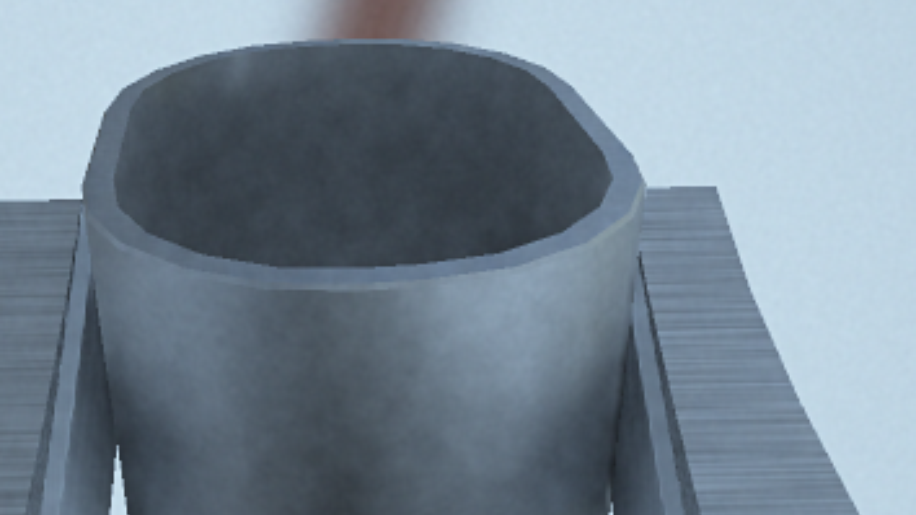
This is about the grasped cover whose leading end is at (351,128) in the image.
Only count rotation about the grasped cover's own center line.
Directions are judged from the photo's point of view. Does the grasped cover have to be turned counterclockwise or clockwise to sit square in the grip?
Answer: clockwise
